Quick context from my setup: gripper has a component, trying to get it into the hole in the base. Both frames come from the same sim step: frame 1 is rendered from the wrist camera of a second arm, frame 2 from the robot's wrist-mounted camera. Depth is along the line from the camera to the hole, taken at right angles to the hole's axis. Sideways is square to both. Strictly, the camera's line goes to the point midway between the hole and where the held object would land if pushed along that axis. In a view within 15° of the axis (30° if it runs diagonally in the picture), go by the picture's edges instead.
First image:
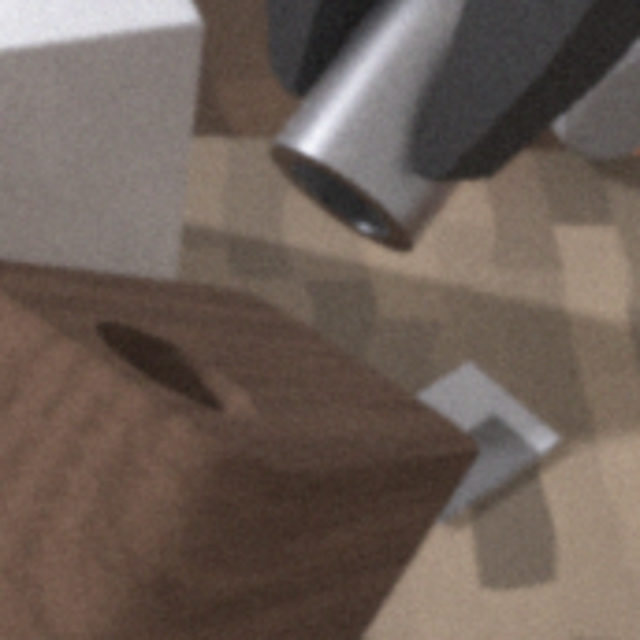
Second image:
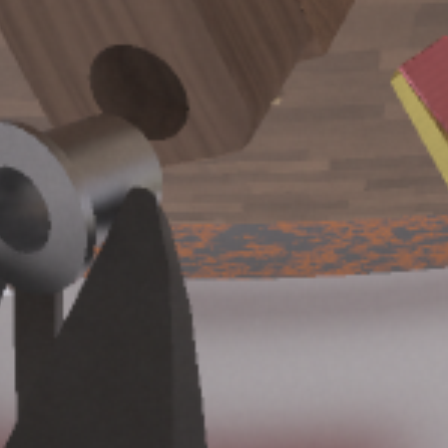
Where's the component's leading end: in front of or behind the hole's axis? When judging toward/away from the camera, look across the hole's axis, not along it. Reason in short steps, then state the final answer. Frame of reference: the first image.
The first image: leading end at (340, 199), hole at (176, 368)
The second image: leading end at (114, 170), hole at (137, 93)
Let g be the gap along the axis, d the offset away from the first image's camera, and s the offset to the right in the first image
s ≈ 6.0 mm
In the first image it looks 22.2 mm out along the axis: 0.97 g + 0.23 d = 22.2
In the second image it looks 4.5 mm across the axis (right is positive): -1.0 d + 0.1 s = 4.5
Solving: g = 23.8 mm, d = -3.9 mm
=> in front
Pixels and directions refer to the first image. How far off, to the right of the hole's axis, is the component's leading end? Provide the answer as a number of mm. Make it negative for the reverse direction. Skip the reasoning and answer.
6.0
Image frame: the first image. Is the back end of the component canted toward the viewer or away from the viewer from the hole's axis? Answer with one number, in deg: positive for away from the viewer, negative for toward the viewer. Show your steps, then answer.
If it were straight, the component would be seen about 85° from end-on
It's seen about 103° from end-on
Its back end leans 103 - 85 = 18° away from the viewer, so its leading end points toward the viewer
=> 18
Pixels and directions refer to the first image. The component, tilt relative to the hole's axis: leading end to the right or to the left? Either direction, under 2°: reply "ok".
left
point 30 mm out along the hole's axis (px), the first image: (321, 110)
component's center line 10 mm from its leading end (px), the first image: (400, 117)
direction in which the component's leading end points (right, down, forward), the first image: [-0.59, 0.81, -0.01]
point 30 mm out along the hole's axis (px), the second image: (56, 191)
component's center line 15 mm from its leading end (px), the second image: (52, 195)
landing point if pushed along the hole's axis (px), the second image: (173, 93)
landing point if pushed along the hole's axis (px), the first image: (222, 404)
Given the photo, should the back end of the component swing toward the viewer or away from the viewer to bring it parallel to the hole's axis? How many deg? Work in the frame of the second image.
9° away
